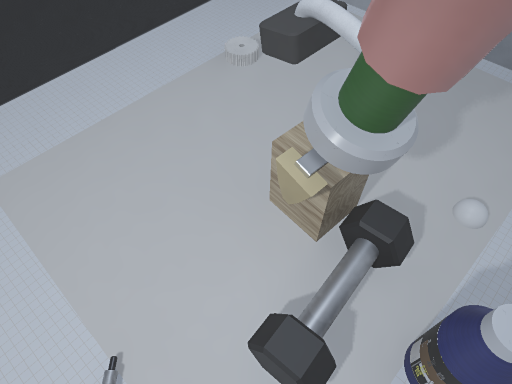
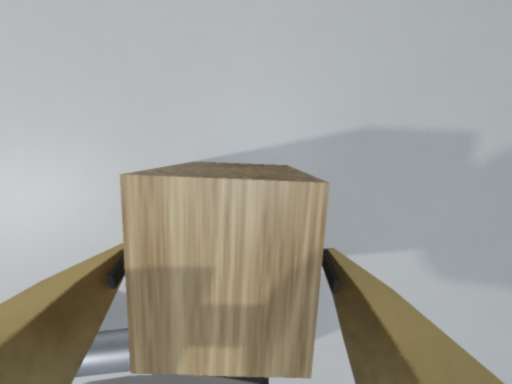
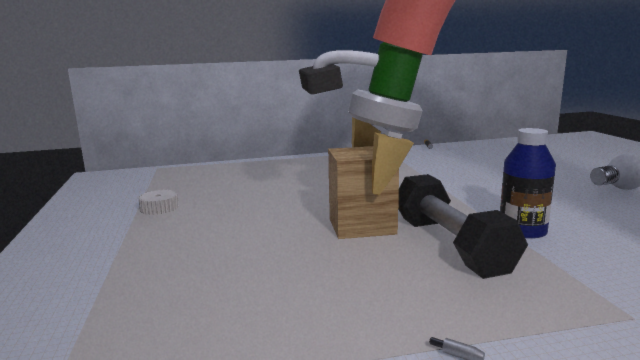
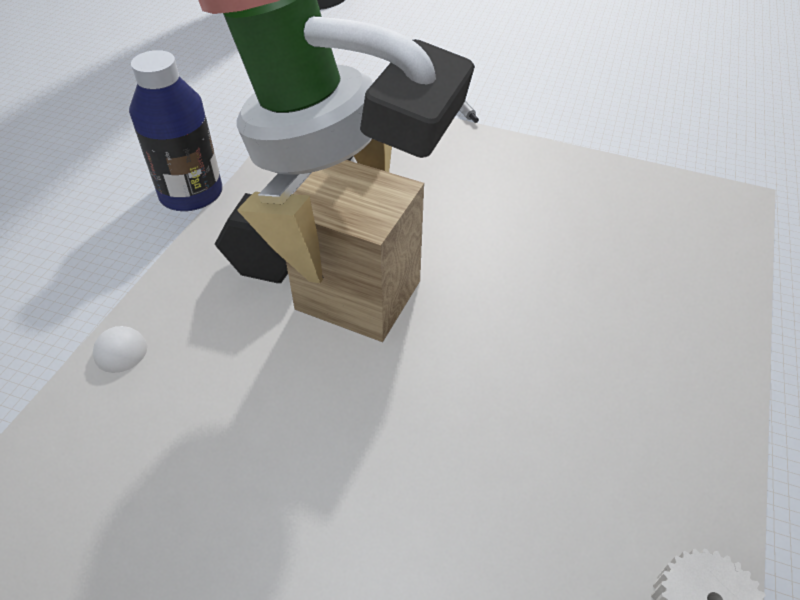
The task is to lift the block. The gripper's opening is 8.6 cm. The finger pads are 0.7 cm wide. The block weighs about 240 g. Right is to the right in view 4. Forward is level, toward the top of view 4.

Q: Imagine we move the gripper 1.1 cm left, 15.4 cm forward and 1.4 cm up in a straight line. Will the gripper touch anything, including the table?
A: Yes.
